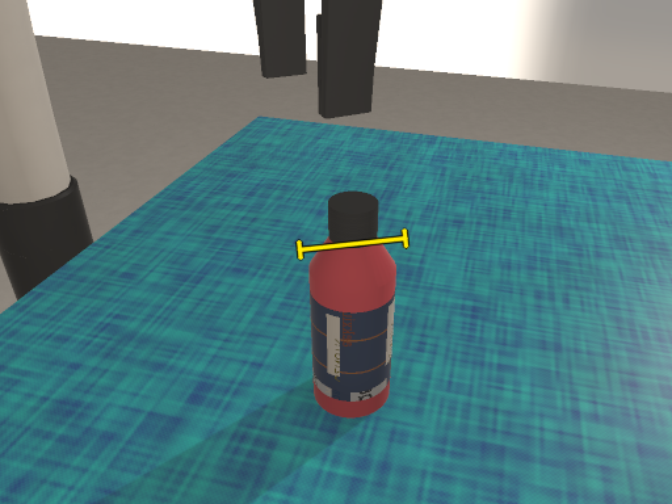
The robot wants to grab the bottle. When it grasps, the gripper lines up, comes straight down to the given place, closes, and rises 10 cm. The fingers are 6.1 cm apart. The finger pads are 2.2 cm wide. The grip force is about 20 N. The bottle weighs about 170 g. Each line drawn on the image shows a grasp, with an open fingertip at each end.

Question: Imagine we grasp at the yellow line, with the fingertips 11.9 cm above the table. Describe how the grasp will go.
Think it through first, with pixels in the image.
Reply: Open fingertips: (299, 249) and (405, 238)
Way in: clear.
The fingers overlap it by 2.3 cm from their tips.
Width at the pads: 2.7 cm
Once gripped, the pads press on it head-on.
Weight: about 170 g
Center of mass: (352, 319), 0.5 cm horizontally from the middle of where it's gripped
The pads can hold that.
Answer: It's held firmly, and lifts cleanly.
